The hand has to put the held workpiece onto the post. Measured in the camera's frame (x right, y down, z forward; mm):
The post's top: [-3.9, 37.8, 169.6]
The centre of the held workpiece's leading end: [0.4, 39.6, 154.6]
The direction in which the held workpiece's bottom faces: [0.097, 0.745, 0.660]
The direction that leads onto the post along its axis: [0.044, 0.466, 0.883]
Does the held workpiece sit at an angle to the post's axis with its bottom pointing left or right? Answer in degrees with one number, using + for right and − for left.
+3
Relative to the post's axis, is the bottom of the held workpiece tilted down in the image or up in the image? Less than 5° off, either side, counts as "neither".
down
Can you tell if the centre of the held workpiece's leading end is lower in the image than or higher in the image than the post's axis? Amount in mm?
lower, 9 mm
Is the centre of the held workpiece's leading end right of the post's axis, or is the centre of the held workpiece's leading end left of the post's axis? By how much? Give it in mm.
right, 5 mm
